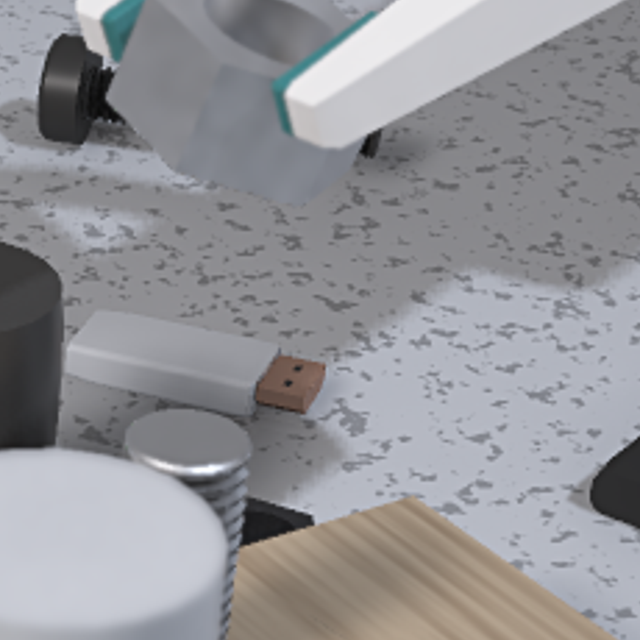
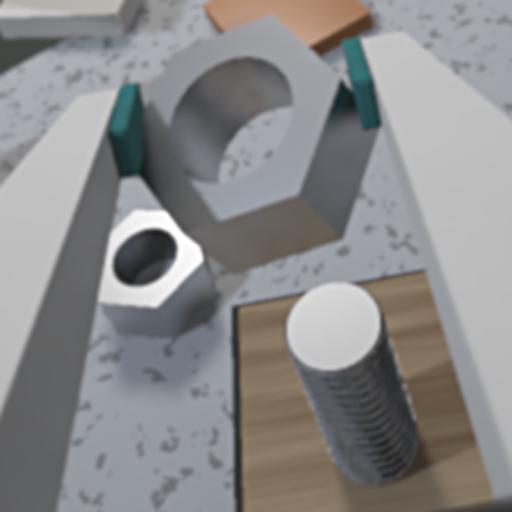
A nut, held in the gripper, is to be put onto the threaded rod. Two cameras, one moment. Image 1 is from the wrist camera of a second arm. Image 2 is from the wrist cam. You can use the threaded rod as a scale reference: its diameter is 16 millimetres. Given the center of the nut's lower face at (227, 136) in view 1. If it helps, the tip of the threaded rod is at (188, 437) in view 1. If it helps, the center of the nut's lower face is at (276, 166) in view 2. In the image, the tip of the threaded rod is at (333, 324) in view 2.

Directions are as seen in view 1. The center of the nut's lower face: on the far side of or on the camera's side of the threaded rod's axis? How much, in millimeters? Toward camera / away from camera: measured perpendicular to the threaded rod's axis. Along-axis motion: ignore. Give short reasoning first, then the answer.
View 1: lower end at (227, 136), threaded rod at (188, 437)
View 2: lower end at (276, 166), threaded rod at (333, 324)
Let g be the gap along the axis, d the offset away from view 1's camera, and s the offset to the right in view 1
s ≈ 0.6 mm
In view 1 it looks 34.0 mm out along the axis: 0.87 g + 0.48 d = 34.0
In view 2 it looks 20.5 mm out along the axis: 0.56 g - 0.64 d - 0.52 s = 20.5
Solving: g = 38.5 mm, d = 1.1 mm
So: 1.1 mm to the far side

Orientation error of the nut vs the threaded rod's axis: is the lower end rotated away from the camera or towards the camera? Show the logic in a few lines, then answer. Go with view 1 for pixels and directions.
If it were straight, the nut would be seen about 68° from end-on
It's seen about 66° from end-on
Its top leans 68 - 66 = 2° towards the camera, so its lower end points away from the camera
So: Away

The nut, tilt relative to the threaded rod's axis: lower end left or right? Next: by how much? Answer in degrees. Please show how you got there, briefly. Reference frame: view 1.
Lower end at (227, 136)
10 mm back along its center line: (262, 57)
If it were straight, that would be at (237, 50)
The difference has a component of 26.1 px right
At about 9.16 px/mm, that's 26.1 / 9.16 = 2.8 mm
Its top leans asin(2.8 / 10) = 16° that way, so its lower end points left
So: 16° left

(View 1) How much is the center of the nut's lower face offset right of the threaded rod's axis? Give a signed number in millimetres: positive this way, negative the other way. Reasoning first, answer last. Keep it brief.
Lower end at (227, 136), threaded rod at (188, 437)
Gap along the axis ≈ 38.4 mm
Pushed straight on, it lands at (193, 434)
Its miss has a component of 4.7 px right
Scale that way ≈ 8.29 px/mm
Offset = 4.7 / 8.29 = 0.6 mm
So: 0.6
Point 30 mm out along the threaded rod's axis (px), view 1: (214, 208)
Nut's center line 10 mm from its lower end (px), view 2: (242, 131)
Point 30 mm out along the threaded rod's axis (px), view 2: (288, 201)
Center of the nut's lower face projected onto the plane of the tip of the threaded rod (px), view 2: (335, 330)
